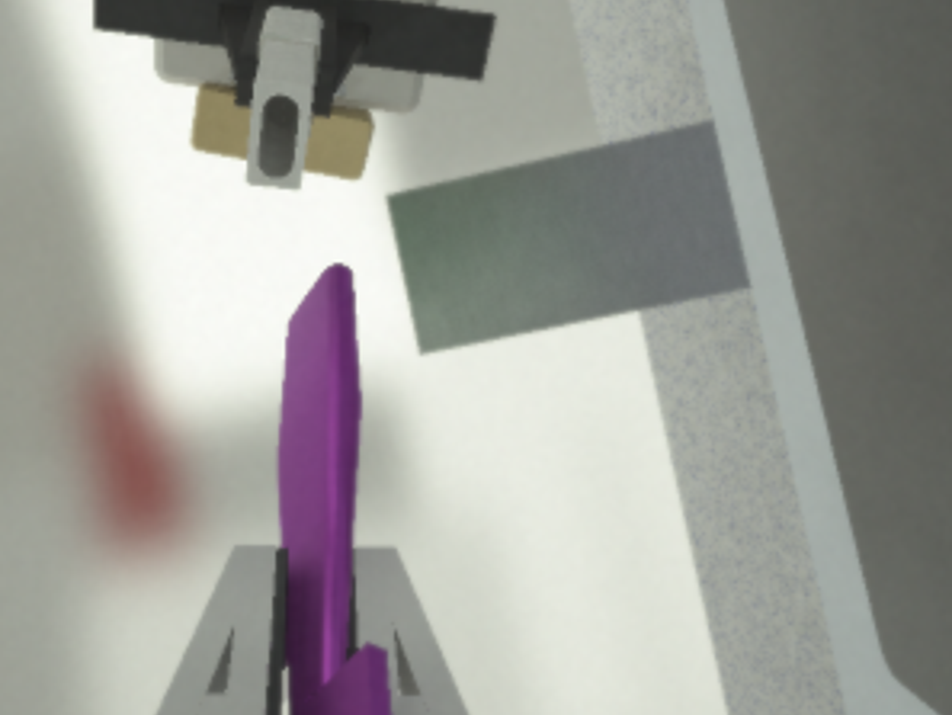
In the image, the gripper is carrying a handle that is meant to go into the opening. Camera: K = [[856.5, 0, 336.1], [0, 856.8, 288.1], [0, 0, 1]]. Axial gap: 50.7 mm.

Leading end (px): x=320, y=289
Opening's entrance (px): x=278, y=137
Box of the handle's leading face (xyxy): [300, 266, 339, 311]
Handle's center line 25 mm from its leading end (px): x=319, y=378
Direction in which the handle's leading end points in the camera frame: [-0.01, -0.48, 0.88]
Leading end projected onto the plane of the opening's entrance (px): x=321, y=174
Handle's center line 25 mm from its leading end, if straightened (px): x=319, y=378
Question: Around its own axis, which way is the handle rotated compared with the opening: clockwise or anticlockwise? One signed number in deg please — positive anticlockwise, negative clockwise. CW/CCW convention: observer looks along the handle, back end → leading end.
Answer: -25
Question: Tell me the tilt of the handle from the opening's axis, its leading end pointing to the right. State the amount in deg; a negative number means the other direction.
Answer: 0
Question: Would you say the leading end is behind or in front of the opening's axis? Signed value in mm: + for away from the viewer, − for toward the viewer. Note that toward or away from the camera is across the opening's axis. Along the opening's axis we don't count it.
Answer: 7
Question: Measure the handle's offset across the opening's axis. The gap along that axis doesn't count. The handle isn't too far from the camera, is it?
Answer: Yes, it is.
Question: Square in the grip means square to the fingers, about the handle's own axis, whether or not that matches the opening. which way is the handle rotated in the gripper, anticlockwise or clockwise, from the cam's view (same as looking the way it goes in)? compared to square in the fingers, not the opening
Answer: clockwise
